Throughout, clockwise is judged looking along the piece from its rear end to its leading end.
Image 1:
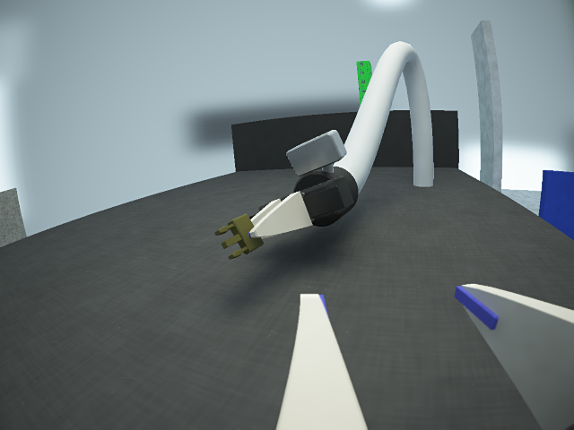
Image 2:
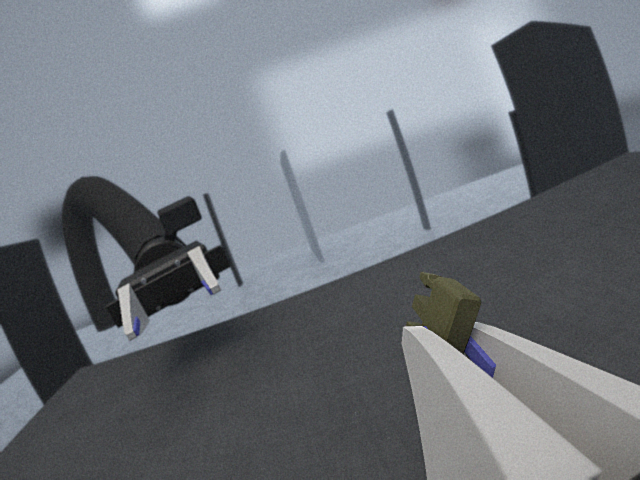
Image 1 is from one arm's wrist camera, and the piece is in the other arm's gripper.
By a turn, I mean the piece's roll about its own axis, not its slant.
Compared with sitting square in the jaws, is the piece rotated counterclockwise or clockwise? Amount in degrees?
clockwise, 10.9 degrees

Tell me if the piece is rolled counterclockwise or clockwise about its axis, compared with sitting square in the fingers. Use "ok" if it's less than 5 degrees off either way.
clockwise
